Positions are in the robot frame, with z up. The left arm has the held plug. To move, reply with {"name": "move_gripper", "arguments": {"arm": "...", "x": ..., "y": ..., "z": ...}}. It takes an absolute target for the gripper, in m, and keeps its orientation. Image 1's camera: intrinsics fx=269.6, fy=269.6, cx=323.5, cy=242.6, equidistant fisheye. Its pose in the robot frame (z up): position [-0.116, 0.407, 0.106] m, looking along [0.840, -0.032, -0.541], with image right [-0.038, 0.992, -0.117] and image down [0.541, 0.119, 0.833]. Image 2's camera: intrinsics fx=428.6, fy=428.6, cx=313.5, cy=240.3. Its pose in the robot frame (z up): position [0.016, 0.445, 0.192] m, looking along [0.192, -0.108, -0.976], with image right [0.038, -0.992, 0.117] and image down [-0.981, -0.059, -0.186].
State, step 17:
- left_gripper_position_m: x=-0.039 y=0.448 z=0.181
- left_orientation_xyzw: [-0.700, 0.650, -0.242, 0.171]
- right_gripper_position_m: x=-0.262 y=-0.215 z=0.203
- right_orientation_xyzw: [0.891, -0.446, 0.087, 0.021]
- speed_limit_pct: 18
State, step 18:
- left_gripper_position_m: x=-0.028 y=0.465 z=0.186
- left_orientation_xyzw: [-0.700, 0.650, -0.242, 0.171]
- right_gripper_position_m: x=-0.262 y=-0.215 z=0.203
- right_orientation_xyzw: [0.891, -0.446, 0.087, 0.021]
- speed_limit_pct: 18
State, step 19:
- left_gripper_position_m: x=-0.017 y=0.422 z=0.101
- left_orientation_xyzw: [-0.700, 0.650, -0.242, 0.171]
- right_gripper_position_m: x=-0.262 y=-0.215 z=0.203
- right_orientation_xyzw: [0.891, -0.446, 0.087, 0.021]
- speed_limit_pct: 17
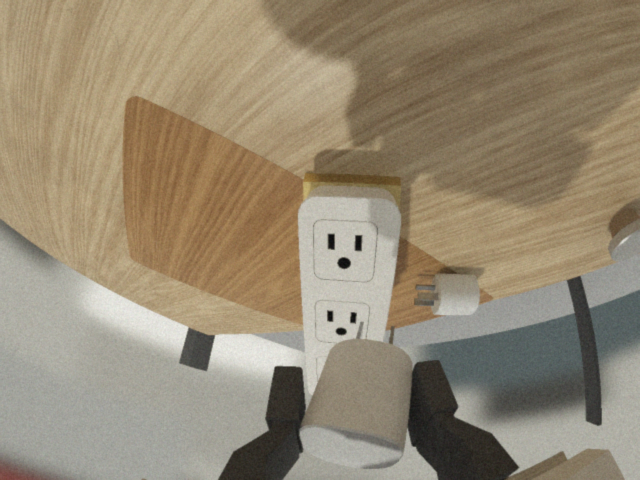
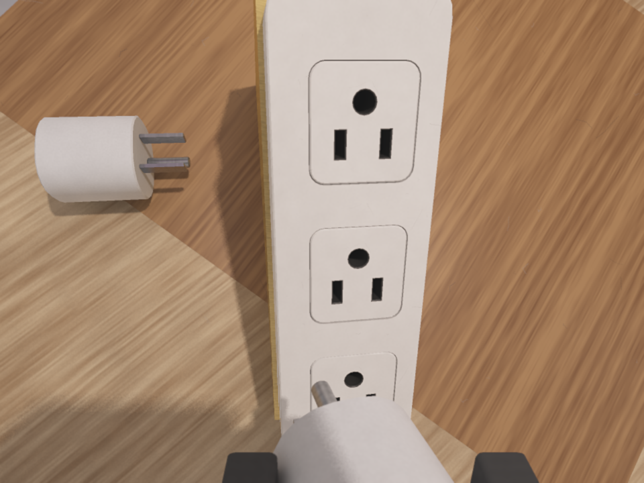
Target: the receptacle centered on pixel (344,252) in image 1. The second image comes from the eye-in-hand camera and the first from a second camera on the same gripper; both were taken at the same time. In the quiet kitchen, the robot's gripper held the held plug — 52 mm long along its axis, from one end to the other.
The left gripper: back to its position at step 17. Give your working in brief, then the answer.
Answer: Now at x=-0.017 y=0.422 z=0.101
Move by x=-0.022 y=0.026 z=0.080
x: -0.017 - 0.022 = -0.039
y: 0.422 + 0.026 = 0.448
z: 0.101 + 0.080 = 0.181
Answer: {"name": "move_gripper", "arguments": {"arm": "left", "x": -0.039, "y": 0.448, "z": 0.181}}
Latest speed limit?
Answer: 17%
